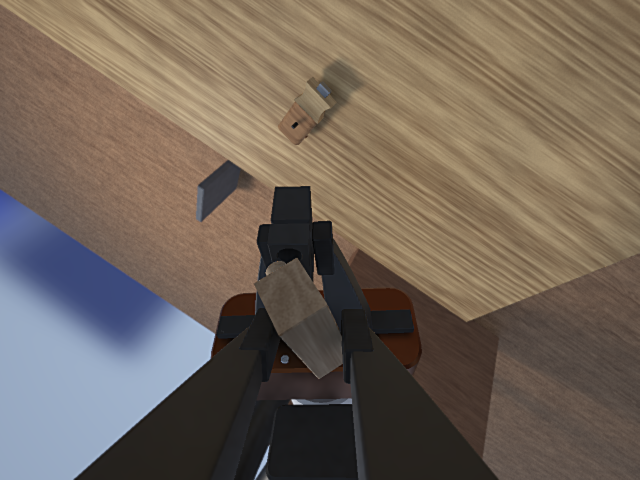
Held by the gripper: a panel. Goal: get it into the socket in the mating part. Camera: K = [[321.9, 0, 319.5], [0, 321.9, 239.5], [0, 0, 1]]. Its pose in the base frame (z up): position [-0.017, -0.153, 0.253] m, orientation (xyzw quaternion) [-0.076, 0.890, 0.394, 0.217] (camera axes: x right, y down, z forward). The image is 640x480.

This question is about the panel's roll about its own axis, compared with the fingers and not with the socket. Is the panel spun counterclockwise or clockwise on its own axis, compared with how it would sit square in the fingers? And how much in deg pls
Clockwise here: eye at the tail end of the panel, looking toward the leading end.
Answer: 14 deg counterclockwise
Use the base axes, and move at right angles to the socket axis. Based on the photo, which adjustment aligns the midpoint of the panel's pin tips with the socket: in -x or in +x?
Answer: -x
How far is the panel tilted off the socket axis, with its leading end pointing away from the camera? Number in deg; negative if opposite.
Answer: 9
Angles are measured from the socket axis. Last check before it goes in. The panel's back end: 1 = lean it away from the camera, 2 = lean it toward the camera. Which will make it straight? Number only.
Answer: 1
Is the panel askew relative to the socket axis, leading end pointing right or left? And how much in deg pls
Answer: 28 deg left
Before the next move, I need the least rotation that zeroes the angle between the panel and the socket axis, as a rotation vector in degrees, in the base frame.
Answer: [-3, 29, -4]
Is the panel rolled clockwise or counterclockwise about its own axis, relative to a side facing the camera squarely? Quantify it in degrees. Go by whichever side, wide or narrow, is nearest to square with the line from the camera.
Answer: 2 deg counterclockwise
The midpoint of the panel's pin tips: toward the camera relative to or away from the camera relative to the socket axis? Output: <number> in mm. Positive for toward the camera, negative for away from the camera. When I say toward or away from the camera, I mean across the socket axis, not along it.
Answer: -2.3
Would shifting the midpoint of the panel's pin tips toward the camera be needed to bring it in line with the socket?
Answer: yes
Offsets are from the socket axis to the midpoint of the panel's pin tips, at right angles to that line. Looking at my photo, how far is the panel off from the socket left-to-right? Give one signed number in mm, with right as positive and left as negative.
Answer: -2.0 mm
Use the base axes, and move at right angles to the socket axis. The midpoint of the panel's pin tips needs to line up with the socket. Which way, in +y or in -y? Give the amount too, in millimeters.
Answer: 2.0 mm -y
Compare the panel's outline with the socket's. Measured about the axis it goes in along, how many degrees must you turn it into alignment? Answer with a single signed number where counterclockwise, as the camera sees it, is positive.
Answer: -12 degrees
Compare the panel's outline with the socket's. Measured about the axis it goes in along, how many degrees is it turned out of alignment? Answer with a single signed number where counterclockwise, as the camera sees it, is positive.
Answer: +12 degrees
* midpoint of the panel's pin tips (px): (287, 286)
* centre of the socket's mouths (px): (293, 277)
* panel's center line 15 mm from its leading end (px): (304, 316)
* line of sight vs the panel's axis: 56 deg
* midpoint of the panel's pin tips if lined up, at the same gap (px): (292, 283)
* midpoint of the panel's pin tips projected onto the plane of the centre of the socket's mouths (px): (287, 279)
